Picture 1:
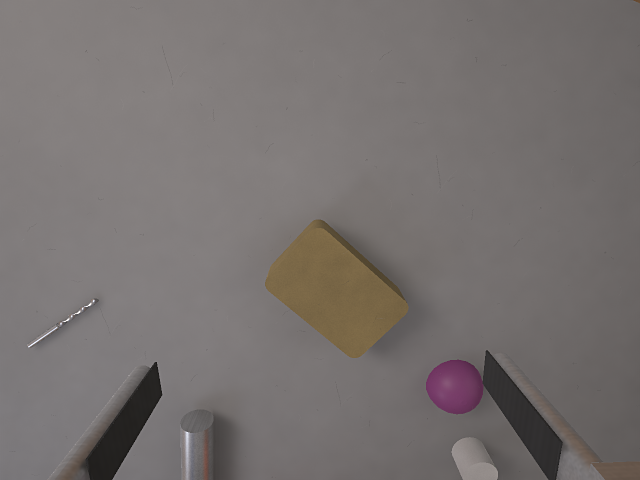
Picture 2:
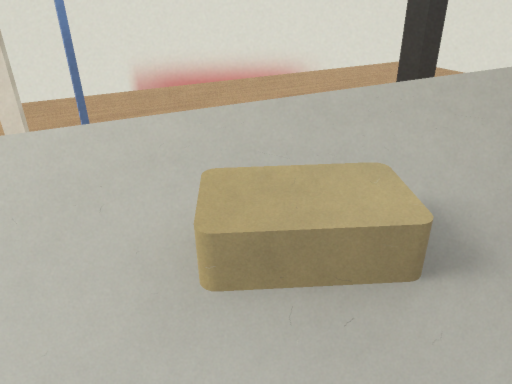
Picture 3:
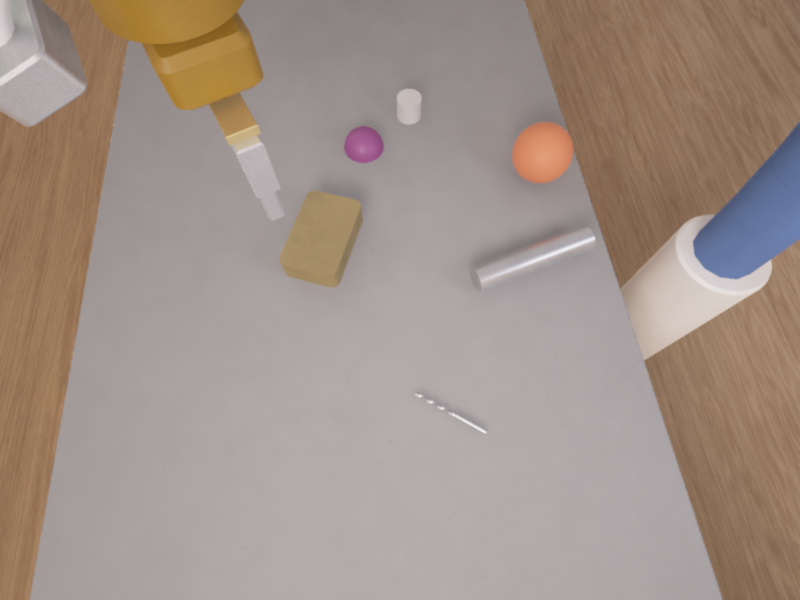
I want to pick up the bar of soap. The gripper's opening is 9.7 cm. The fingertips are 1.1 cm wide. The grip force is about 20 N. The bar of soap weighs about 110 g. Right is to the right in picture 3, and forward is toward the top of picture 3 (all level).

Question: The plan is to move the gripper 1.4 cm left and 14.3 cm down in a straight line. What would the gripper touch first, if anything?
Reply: Nothing
